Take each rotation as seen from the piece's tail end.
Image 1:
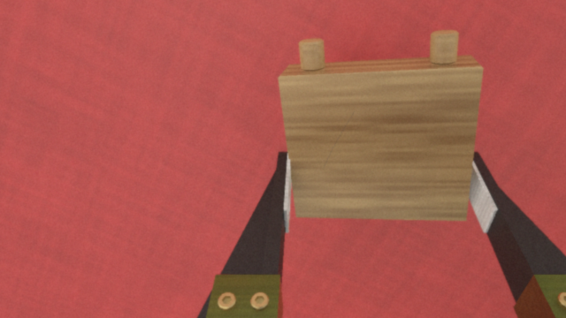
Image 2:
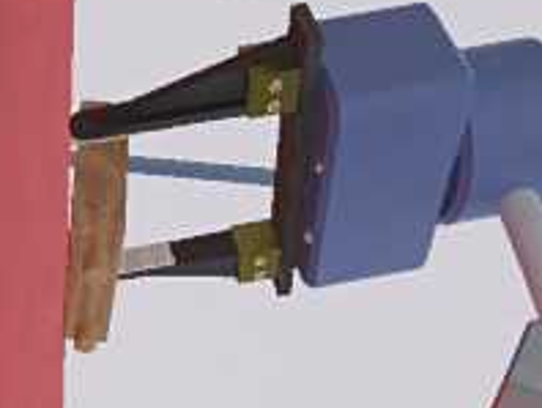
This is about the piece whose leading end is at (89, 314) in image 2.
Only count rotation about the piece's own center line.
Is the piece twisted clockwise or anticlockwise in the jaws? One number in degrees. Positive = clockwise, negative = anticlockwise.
-9

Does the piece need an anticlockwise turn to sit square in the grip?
no
